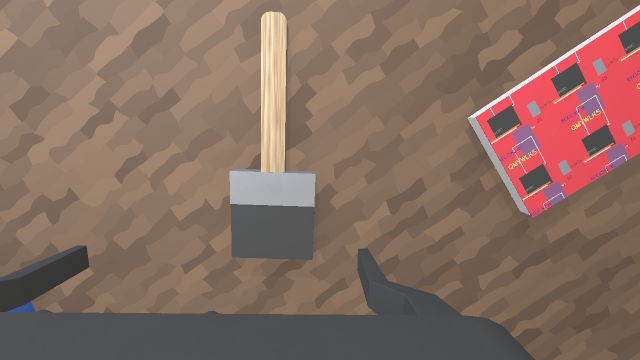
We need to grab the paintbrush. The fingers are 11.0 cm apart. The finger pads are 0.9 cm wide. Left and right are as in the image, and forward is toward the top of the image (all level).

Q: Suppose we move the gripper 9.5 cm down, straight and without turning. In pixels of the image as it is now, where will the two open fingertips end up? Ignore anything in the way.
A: [194, 200] and [339, 201]

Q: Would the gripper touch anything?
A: No.

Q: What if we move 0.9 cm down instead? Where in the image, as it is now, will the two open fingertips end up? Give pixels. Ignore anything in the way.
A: [104, 248] and [354, 251]

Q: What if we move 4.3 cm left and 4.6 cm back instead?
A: [5, 356] and [258, 357]

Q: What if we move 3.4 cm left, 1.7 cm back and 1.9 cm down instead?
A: [56, 271] and [282, 274]

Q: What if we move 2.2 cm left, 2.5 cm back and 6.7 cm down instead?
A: [144, 246] and [309, 248]

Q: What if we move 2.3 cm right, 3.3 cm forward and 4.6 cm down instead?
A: [191, 164] and [388, 166]
